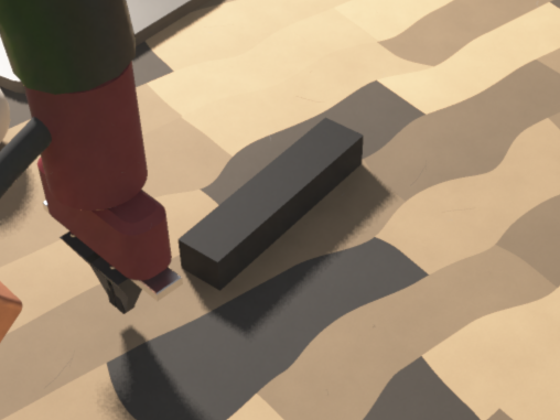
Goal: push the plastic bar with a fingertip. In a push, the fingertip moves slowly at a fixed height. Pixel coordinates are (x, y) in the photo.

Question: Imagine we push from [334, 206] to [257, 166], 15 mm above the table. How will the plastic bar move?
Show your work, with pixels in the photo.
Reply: In the photo, it goes mostly left.
The center of mass is at [275, 199].
The push's line passes above the center of mass.
Pushing left, above the center of mass, turns it counterclockwise.
Answer: It slides, and turns counterclockwise by about 40° (seen from above).
